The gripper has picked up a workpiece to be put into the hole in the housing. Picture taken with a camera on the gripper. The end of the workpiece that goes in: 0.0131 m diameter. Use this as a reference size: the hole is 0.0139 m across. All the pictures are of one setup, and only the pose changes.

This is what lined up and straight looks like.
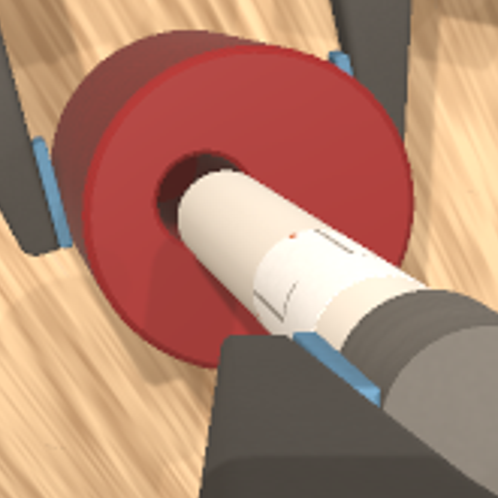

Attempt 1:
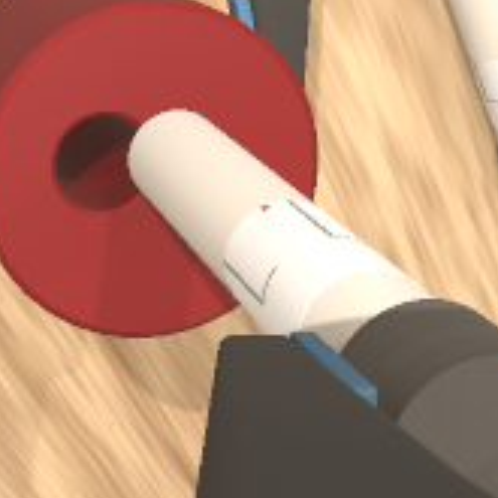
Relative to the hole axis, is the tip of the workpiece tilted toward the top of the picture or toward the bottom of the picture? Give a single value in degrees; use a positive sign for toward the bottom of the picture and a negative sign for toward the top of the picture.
-0.9

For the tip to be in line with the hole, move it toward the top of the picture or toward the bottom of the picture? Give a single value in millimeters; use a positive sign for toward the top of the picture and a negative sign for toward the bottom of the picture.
-2.4
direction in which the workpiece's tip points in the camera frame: [-0.07, -0.30, 0.95]
